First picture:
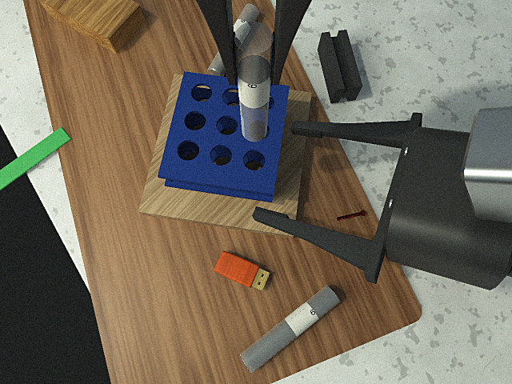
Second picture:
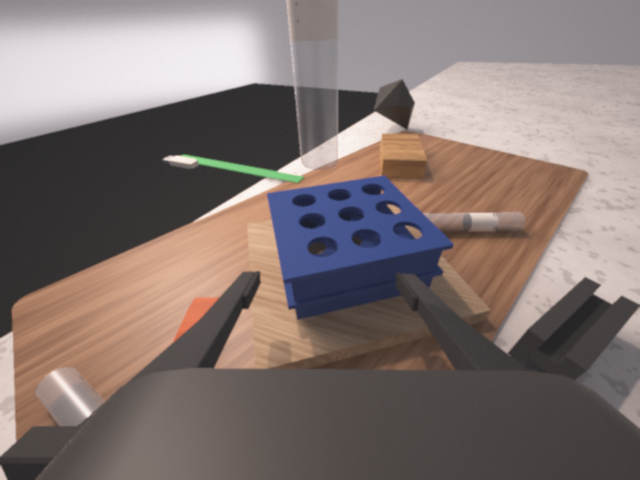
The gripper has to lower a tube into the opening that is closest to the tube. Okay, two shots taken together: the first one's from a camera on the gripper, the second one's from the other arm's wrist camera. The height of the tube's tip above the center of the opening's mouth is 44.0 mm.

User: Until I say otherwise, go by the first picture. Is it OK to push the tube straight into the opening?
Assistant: Yes. It's lined up and straight, so guide it straight in.
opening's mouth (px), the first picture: [254, 159]
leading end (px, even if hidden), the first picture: [254, 131]
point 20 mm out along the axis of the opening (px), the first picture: [254, 148]
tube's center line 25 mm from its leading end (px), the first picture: [254, 109]
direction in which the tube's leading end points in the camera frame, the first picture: [0.01, 0.30, 0.96]
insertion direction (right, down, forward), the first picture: [0.00, 0.30, 0.95]
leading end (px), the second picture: [319, 162]
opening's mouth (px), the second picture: [322, 246]
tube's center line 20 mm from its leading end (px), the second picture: [317, 107]
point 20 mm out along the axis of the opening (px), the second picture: [321, 213]
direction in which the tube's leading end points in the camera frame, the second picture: [0.04, 0.77, 0.63]
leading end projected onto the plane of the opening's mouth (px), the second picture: [323, 246]
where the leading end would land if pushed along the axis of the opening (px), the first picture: [254, 159]
